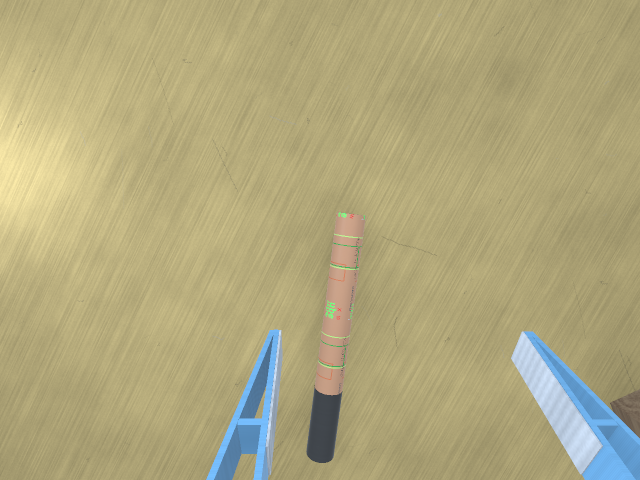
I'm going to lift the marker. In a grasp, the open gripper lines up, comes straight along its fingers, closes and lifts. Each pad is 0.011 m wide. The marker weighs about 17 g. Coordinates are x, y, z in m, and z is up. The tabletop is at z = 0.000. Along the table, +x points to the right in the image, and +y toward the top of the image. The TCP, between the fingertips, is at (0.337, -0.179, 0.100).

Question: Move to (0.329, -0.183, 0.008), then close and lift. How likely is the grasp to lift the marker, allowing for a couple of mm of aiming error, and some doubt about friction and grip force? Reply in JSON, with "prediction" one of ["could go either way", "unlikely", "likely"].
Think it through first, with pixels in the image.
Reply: Open fingertips: (282, 286) and (410, 287)
Their height above the table: 0.008 m
Way in: clear.
The fingers overlap it by 0.011 m from their tips.
Width at the pads: 0.016 m
Once gripped, the pads press on it about 10° from head-on.
Weight: about 17 g
Center of mass: (335, 337)
The pads can hold that.
Answer: {"prediction": "likely"}

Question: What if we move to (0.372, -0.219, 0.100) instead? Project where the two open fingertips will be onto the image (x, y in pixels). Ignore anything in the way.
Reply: (397, 465) and (620, 464)

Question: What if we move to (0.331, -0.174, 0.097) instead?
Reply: (263, 324) and (491, 326)

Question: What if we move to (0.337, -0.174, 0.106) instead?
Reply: (280, 333) and (527, 335)

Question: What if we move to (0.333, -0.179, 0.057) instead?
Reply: (282, 304) and (450, 306)

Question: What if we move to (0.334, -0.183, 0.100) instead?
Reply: (273, 356) and (506, 357)

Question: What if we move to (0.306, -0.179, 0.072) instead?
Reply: (207, 315) and (394, 317)
